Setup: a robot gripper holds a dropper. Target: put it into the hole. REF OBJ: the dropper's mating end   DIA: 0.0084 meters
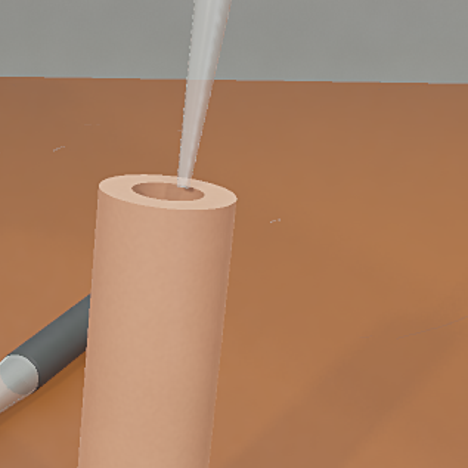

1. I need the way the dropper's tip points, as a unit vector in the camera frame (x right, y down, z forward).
[-0.17, 0.97, 0.16]
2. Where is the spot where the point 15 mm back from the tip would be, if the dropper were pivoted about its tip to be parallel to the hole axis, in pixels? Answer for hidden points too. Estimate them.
(193, 74)
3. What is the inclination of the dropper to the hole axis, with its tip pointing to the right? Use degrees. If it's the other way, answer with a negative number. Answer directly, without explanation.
-4
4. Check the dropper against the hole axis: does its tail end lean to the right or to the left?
right
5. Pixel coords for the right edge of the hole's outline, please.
(204, 195)
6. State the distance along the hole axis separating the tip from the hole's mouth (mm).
0.3 mm
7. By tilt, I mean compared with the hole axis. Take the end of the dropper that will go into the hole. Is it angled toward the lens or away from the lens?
Toward the lens
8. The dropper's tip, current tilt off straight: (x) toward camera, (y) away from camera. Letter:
x
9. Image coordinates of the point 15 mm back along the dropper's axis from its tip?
(201, 73)
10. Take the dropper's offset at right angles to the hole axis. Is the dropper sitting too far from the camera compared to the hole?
Yes
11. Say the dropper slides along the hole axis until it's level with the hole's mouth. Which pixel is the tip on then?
(182, 189)
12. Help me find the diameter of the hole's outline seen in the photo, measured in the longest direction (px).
73 px
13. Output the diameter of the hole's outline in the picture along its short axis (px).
17 px
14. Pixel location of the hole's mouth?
(168, 191)
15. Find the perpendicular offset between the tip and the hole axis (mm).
2.8 mm
